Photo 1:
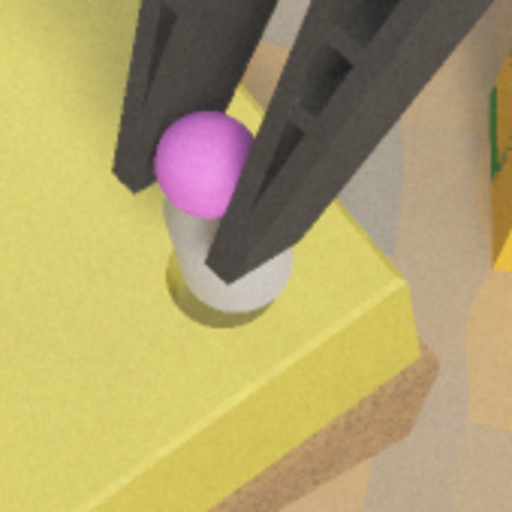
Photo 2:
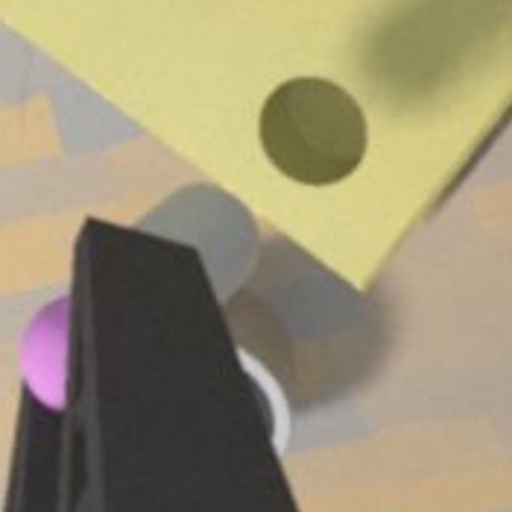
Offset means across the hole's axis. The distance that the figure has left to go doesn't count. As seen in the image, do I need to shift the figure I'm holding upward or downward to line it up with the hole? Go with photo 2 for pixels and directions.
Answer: upward
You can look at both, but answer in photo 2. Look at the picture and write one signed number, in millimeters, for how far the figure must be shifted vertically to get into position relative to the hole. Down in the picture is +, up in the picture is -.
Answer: -6 mm
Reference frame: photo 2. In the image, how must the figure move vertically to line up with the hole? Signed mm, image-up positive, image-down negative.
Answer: +6 mm
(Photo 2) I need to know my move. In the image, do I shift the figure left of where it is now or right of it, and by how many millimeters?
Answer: Right of it, 4 mm
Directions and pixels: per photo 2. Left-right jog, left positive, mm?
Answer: -4 mm
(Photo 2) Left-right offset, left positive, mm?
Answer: 4 mm
